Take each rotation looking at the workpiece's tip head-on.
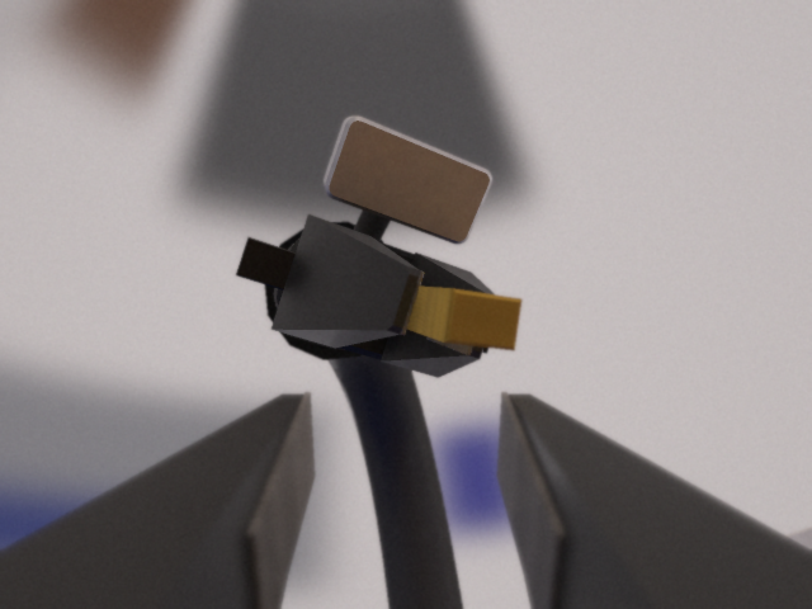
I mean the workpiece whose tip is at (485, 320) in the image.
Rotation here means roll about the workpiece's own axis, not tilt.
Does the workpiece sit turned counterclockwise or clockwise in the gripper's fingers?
counterclockwise
